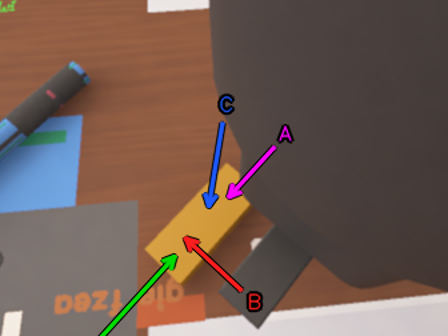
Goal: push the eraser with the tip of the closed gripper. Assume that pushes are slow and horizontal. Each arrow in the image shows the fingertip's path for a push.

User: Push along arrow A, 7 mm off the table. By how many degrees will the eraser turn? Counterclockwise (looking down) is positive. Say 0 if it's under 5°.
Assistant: 0
